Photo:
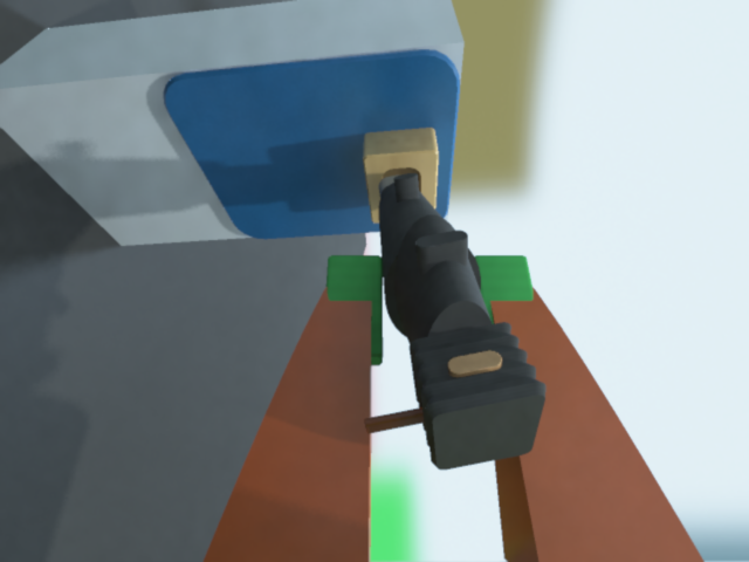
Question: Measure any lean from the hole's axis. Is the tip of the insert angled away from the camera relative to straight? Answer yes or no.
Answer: yes
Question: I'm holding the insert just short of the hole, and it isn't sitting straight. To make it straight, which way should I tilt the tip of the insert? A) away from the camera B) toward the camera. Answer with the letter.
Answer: B
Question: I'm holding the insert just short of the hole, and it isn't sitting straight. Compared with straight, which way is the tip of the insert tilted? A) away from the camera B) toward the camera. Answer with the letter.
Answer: A
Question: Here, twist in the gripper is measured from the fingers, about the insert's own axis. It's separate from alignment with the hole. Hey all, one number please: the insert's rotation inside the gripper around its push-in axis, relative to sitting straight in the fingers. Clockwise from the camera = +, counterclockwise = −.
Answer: -8.5°
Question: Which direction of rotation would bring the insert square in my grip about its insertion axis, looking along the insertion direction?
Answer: Clockwise
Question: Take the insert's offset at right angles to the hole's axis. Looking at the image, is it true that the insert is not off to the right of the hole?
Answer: Yes
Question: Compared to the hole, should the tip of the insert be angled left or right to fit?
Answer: Right.
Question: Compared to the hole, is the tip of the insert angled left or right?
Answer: Left.
